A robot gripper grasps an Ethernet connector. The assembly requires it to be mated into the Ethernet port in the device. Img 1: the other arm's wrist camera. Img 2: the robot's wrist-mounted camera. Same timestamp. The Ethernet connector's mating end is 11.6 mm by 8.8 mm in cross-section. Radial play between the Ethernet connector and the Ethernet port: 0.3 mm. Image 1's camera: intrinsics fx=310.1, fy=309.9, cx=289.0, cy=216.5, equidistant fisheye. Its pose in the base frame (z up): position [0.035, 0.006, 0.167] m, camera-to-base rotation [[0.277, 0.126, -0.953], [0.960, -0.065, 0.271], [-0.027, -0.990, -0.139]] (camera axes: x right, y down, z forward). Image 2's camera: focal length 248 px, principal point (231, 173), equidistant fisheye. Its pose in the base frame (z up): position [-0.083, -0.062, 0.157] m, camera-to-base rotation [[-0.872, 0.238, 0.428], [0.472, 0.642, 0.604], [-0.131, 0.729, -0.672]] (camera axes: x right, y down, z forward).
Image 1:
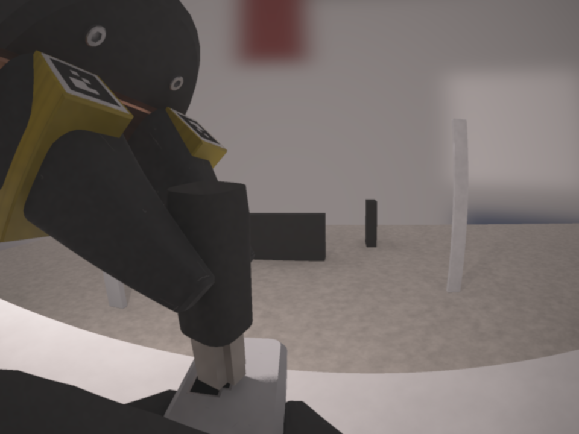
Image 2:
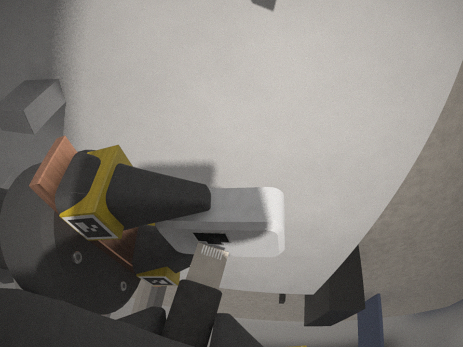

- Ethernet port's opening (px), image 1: (209, 379)
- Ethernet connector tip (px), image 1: (222, 372)
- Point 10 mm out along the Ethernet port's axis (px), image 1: (205, 348)
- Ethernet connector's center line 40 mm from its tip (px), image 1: (208, 221)
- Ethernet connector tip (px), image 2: (212, 249)
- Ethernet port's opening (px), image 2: (211, 237)
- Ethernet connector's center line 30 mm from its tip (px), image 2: (188, 326)
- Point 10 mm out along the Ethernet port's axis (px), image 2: (206, 262)
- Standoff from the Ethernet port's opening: 3.1 mm
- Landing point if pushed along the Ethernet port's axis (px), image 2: (213, 242)
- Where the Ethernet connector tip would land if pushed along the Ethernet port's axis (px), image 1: (223, 381)
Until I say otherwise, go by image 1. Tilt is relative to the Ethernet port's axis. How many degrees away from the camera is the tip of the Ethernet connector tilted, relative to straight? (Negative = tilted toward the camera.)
7°
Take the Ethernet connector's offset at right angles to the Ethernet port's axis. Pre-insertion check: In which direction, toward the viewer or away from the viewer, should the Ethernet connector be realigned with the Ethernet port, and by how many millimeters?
Away from the viewer, 1.2 mm
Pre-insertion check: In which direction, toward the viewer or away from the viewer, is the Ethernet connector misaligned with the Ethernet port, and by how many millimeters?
Toward the viewer, 1.2 mm
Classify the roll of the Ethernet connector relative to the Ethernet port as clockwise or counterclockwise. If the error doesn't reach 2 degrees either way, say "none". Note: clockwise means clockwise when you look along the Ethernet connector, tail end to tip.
Clockwise
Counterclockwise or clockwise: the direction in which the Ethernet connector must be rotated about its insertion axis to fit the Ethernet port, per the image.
counterclockwise
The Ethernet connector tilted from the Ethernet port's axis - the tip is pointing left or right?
Right
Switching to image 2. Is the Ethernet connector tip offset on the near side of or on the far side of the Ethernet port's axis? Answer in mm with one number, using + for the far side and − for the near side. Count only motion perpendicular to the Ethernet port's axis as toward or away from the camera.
3.7
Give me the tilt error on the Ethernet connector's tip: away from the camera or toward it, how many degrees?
Toward the camera, 3°
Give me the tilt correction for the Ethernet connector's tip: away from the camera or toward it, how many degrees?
Away from the camera, 3°
